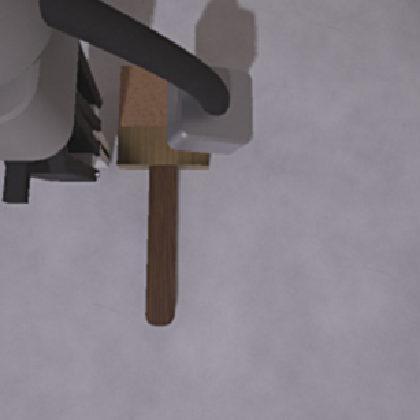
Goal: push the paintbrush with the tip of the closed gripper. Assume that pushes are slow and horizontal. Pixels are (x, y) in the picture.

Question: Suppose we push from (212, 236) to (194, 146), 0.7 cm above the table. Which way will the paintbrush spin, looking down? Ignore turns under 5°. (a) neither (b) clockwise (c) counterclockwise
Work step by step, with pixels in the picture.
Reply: In the picture, it goes mostly up.
The center of mass is at (163, 158).
The push's line passes right of the center of mass.
Pushing up, right of the center of mass, turns it counterclockwise.
Answer: c
